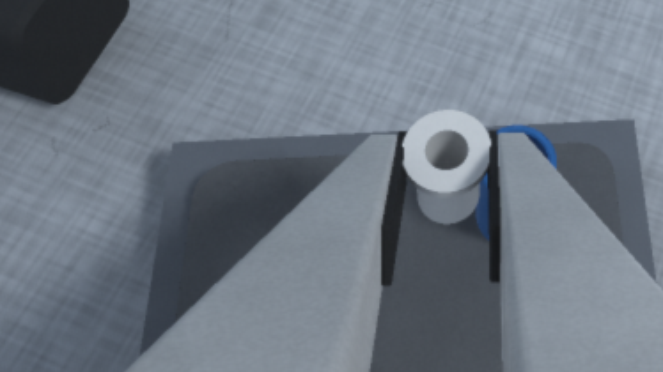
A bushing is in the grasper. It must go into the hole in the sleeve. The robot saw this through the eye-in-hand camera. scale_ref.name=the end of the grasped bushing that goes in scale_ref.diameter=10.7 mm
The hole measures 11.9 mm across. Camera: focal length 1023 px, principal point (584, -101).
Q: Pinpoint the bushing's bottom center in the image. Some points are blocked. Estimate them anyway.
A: (448, 194)
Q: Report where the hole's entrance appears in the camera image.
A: (517, 160)
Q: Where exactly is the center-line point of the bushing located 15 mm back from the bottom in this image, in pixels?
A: (447, 155)
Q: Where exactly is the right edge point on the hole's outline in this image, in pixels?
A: (548, 161)
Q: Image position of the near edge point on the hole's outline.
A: (516, 191)
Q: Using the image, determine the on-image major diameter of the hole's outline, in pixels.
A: 63 px
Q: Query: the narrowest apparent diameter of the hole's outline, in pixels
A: 59 px
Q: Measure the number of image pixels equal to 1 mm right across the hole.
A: 5.3
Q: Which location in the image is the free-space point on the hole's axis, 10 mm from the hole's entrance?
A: (519, 138)
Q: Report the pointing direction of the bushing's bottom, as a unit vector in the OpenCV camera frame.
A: [-0.09, 0.64, 0.76]
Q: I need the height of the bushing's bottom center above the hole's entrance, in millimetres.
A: 9.8 mm
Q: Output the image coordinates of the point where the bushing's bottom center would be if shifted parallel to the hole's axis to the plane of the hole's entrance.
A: (449, 214)
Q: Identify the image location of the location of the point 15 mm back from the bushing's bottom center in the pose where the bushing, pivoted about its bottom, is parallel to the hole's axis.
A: (447, 158)
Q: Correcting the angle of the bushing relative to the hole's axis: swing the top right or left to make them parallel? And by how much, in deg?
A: 0 deg
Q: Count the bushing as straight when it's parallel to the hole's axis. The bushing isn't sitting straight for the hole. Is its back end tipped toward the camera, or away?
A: Away
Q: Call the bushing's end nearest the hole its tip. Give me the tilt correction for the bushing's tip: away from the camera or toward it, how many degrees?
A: Away from the camera, 2°
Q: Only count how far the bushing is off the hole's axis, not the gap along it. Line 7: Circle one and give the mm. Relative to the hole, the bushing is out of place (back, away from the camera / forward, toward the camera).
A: Forward, toward the camera, 10.5 mm
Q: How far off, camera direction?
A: 10.5 mm too close to the camera.
